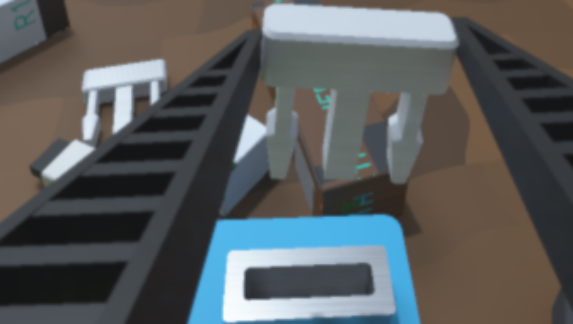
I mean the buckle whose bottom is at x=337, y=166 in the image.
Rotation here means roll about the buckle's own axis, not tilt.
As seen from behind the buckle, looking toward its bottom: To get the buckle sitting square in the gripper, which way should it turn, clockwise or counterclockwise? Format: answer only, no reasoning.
clockwise

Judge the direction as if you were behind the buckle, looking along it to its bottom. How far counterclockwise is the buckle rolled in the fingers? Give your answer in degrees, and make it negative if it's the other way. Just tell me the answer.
3

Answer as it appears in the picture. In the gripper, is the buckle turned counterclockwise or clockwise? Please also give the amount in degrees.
counterclockwise, 3°

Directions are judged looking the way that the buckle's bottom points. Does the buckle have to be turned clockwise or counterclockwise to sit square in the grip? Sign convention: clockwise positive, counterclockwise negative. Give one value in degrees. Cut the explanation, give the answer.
3
